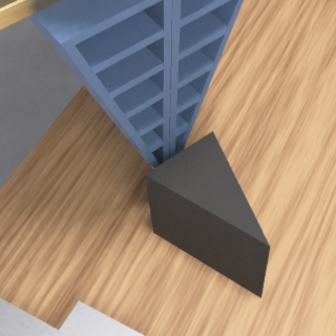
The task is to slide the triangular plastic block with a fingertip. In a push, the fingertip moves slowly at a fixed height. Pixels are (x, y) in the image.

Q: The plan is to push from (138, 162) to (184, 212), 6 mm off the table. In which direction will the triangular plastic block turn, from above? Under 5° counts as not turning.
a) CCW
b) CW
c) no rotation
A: c
